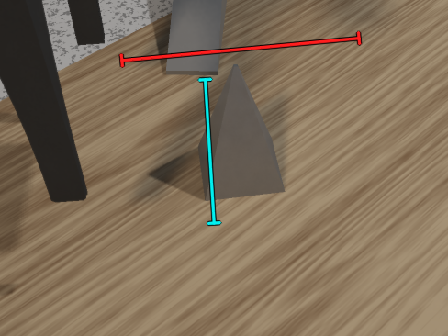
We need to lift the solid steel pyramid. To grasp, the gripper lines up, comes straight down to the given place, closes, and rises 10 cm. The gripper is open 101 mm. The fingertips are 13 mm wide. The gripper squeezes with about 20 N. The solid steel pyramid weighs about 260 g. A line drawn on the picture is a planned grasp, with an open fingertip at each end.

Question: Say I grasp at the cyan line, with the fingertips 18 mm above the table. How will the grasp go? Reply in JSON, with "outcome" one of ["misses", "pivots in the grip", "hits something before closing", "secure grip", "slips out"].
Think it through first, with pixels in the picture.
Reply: Open fingertips: (205, 79) and (214, 223)
Way in: clear.
The fingers overlap it by 24 mm from their tips.
Width at the pads: 27 mm
Once gripped, the pads press on it about 15° from head-on.
Weight: about 260 g
Center of mass: (238, 144), 11 mm horizontally from the middle of where it's gripped
The pads can hold that.
Answer: {"outcome": "secure grip"}
